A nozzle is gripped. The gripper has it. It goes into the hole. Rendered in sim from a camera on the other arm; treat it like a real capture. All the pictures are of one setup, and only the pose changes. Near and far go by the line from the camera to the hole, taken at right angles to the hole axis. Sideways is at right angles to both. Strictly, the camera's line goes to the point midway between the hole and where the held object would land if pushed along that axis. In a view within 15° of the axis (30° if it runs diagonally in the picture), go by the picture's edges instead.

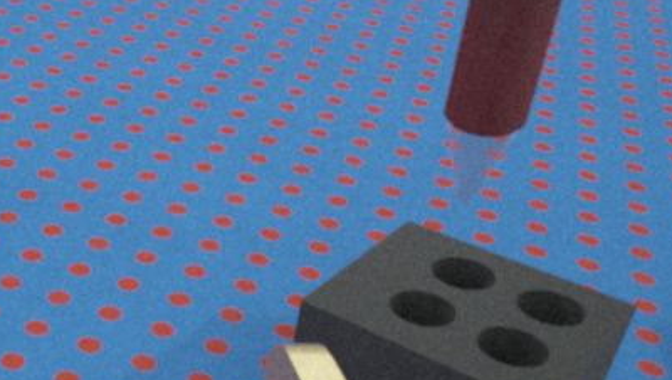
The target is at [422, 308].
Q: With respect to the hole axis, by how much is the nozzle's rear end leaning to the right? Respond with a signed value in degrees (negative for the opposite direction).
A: -1

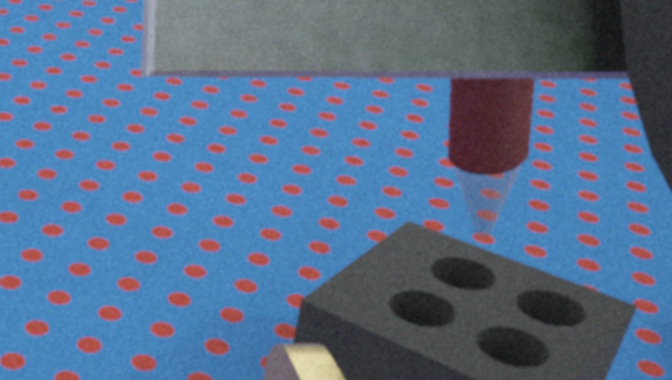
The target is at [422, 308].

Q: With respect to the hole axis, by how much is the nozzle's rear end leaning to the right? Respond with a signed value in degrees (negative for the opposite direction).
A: -11

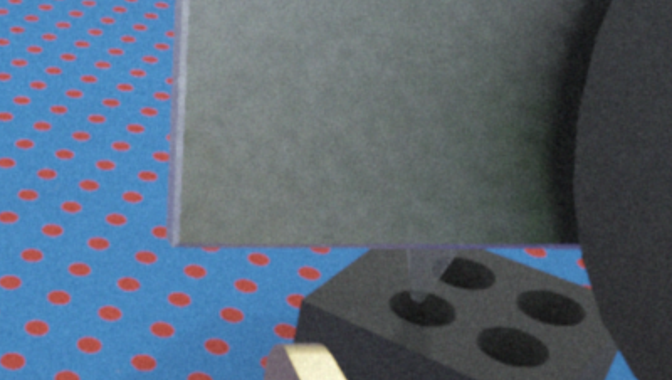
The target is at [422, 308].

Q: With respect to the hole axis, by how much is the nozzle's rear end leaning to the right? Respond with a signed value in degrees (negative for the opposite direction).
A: 0

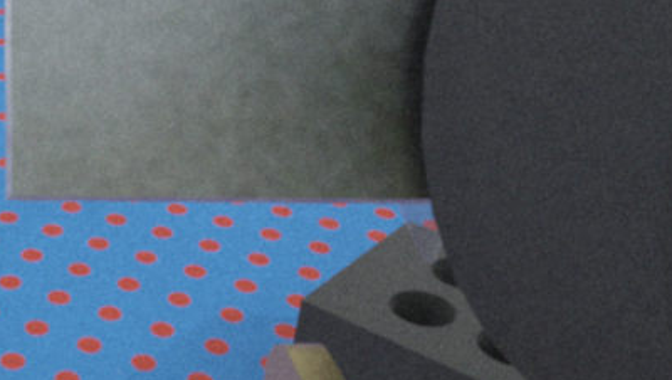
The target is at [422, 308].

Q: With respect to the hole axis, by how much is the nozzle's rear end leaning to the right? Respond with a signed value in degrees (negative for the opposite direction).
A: -14

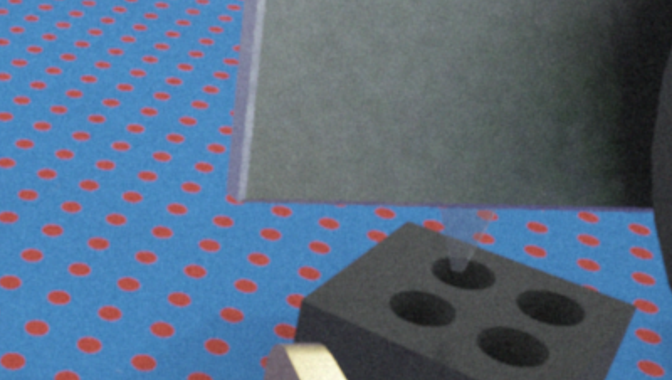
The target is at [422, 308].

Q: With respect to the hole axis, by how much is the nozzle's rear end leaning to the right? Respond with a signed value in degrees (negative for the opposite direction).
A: -6

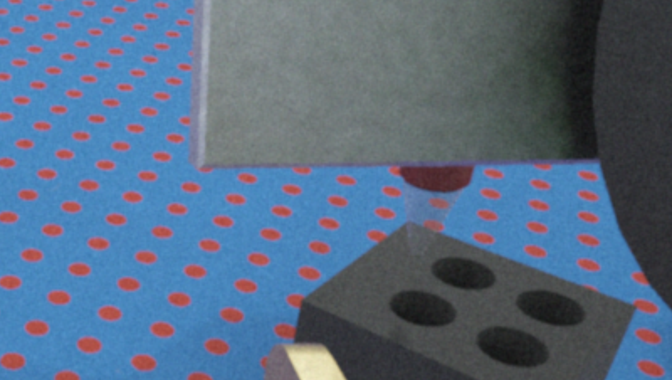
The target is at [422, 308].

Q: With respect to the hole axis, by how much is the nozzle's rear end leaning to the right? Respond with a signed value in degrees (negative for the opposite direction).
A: -1
